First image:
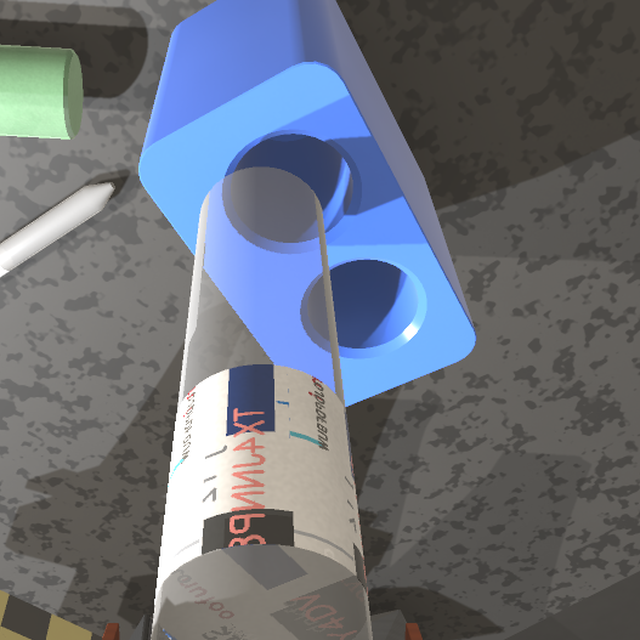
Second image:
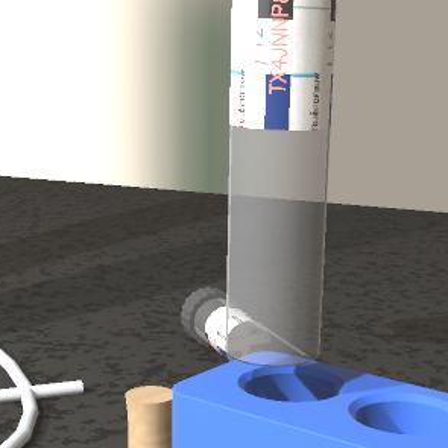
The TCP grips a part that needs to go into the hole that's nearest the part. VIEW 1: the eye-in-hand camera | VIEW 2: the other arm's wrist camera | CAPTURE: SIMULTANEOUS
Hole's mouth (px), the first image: (291, 194)
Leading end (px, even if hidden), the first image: (261, 220)
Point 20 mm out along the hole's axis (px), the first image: (295, 246)
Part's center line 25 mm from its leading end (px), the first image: (261, 293)
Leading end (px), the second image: (272, 353)
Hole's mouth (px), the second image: (291, 382)
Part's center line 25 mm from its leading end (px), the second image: (275, 259)
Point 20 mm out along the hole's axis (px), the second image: (294, 310)
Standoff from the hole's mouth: 9 mm
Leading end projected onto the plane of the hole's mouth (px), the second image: (271, 386)
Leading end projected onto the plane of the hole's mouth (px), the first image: (261, 197)
